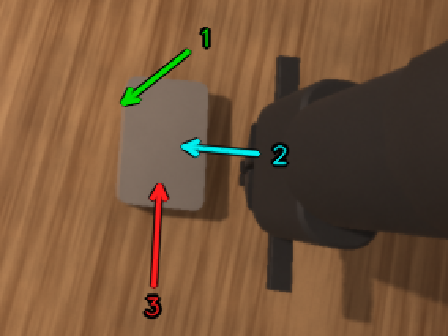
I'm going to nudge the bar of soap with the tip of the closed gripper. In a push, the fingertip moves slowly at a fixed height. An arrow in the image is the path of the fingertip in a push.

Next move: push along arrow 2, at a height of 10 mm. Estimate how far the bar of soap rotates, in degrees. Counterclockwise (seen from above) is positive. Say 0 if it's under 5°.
0

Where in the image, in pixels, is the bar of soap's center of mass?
(161, 143)

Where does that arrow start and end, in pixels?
From (257, 153) to (184, 146)
